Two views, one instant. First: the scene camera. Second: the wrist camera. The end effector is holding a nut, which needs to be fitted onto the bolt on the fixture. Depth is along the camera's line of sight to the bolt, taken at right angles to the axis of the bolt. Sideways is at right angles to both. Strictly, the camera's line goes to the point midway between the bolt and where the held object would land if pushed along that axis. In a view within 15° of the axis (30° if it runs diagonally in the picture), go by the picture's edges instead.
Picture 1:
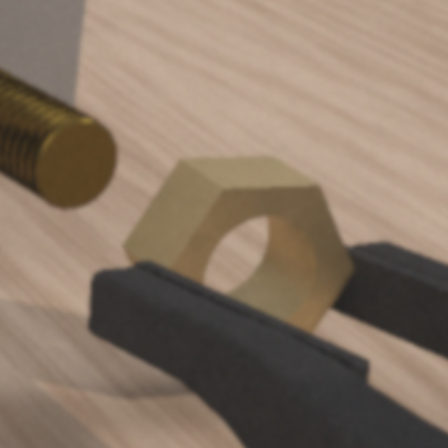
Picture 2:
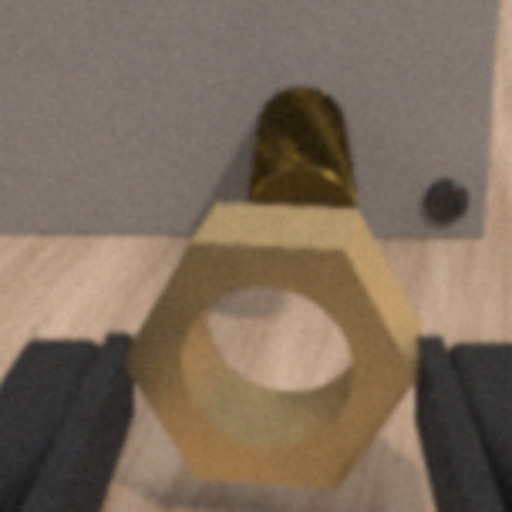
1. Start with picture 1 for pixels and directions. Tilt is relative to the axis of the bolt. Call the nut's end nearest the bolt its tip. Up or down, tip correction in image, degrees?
Down 3.7°
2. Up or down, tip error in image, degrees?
Up 3.7°
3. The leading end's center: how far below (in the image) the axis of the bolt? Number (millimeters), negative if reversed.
-0.3
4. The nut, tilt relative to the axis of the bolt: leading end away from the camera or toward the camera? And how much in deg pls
6.5° away
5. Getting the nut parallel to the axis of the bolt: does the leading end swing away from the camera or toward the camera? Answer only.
Toward
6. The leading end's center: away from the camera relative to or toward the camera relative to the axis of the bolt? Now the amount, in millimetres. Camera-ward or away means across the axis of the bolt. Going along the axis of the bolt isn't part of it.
1.7 mm toward
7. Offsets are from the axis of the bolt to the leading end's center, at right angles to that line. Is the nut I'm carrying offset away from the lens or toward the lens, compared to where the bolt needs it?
It's offset toward the lens.
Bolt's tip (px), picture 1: (78, 165)
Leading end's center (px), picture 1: (214, 241)
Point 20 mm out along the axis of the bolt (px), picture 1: (171, 219)
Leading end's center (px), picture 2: (286, 319)
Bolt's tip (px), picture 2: (302, 221)
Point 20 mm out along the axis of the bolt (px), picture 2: (302, 289)
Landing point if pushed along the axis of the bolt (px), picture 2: (289, 210)
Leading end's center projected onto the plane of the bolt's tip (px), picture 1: (70, 156)
